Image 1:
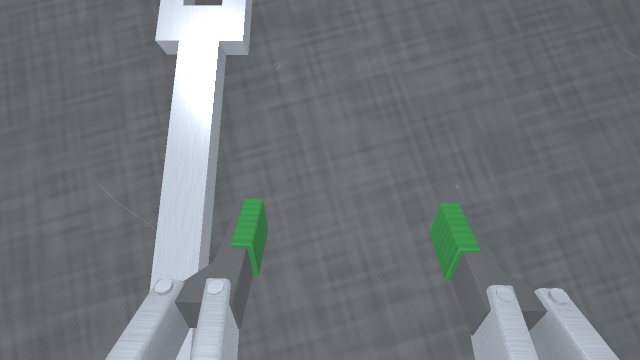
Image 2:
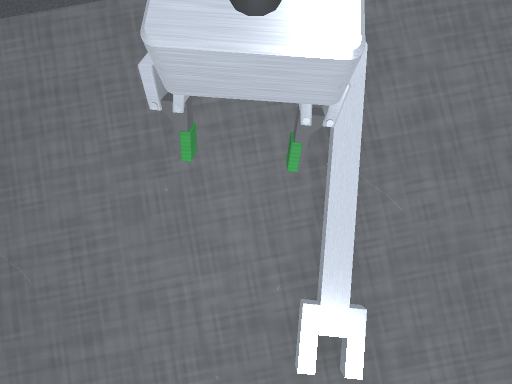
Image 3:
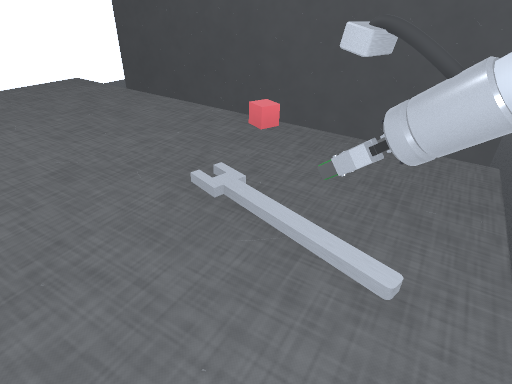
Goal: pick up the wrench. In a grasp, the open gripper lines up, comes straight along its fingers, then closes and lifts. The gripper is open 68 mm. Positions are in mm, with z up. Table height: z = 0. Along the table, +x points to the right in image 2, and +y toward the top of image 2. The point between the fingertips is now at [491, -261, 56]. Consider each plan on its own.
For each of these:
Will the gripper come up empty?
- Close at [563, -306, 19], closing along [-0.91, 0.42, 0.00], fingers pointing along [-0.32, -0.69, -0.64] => Yes
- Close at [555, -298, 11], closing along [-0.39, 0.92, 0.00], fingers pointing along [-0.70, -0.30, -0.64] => Yes
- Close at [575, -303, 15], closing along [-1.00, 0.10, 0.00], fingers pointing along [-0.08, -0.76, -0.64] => No
